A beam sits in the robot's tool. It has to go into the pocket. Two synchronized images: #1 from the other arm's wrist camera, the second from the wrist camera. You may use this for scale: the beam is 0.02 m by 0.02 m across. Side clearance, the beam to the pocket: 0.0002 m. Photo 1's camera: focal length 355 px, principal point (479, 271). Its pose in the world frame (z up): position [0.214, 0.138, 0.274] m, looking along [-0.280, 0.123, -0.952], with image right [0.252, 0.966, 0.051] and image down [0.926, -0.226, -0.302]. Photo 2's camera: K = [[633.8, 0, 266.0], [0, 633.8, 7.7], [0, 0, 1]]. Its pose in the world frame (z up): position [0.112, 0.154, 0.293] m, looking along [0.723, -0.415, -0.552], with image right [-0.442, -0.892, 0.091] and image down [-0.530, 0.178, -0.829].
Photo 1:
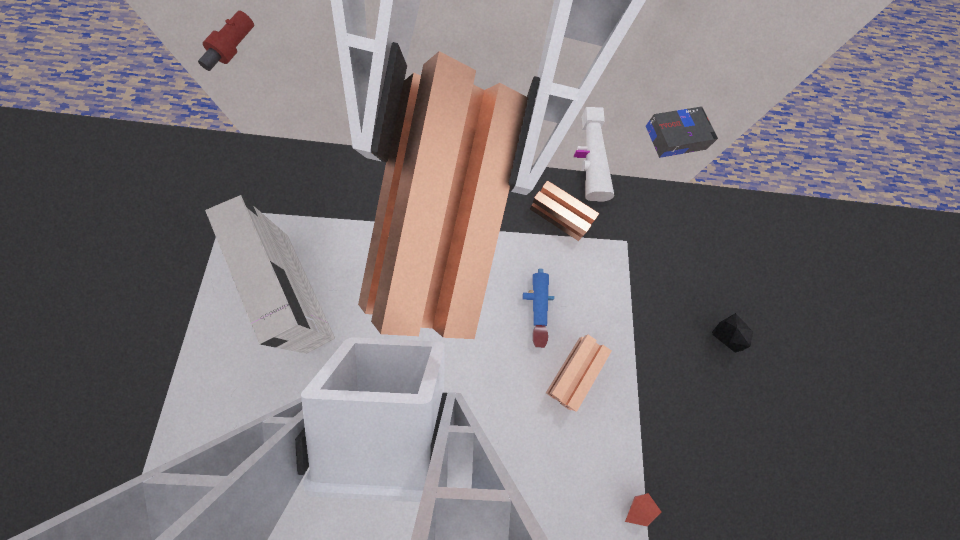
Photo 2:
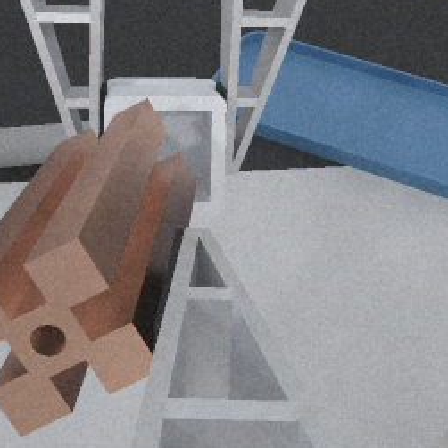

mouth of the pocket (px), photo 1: (382, 365)
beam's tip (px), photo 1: (413, 321)
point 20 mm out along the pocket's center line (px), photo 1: (379, 284)
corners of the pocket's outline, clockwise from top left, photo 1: (354, 343), (432, 346), (417, 394), (319, 389)
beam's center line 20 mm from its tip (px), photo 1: (433, 231)
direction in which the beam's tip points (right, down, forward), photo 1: [-0.22, 0.97, 0.09]
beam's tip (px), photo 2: (128, 163)
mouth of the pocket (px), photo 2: (165, 157)
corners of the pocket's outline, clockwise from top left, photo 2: (118, 111), (212, 110), (210, 201), (116, 205)
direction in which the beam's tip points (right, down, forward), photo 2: [-0.02, -0.19, 0.98]
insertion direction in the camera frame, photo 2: [-0.21, 0.00, 0.98]
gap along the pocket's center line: 12.5 mm
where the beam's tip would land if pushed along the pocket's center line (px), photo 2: (128, 149)
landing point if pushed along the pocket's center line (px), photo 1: (414, 371)

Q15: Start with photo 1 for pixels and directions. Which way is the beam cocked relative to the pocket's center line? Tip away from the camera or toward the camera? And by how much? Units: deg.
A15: toward, 8.2°

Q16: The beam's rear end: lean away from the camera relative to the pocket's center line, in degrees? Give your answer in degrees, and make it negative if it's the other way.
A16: +8.2

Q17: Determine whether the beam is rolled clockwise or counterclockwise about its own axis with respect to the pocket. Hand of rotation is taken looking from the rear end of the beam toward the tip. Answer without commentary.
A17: counterclockwise

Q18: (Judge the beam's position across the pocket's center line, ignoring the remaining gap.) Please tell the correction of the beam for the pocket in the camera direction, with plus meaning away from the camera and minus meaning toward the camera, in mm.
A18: +3.7 mm

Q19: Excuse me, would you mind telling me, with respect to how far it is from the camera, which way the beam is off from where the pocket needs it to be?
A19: Too near the camera

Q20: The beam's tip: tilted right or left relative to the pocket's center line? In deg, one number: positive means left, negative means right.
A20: +12.7

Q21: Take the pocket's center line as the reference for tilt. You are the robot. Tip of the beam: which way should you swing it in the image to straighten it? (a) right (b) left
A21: a

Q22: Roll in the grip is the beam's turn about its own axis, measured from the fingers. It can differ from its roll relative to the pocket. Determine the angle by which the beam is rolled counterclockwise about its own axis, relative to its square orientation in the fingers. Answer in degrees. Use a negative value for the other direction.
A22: +30.2

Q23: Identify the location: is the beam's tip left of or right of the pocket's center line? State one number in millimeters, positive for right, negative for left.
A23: +7.1

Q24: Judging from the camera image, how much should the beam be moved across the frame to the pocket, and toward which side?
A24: 7.1 mm toward the left
